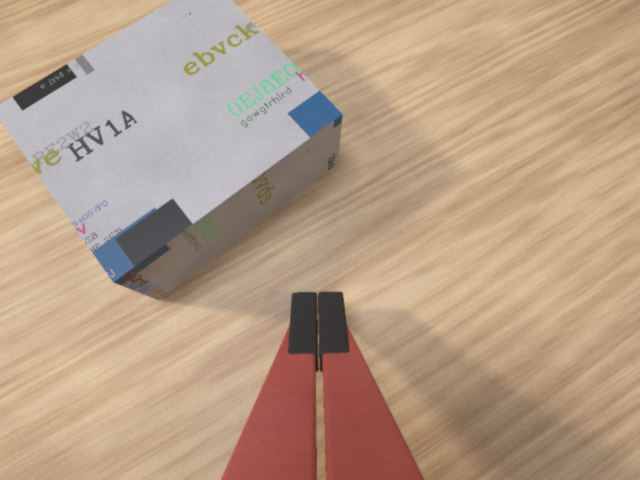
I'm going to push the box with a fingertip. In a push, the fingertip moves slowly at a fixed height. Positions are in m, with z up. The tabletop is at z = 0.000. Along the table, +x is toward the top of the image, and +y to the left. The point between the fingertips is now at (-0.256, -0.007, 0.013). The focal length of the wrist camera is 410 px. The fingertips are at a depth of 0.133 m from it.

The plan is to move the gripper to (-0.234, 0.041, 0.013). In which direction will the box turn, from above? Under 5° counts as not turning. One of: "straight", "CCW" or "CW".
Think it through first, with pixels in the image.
The push goes from (317, 300) to (176, 235).
In the image, it goes mostly left.
The center of mass is at (183, 139). Projected to the push's height, it's at (187, 144).
The push's line passes below the center of mass.
Pushing left, below the center of mass, turns it clockwise.
Answer: CW
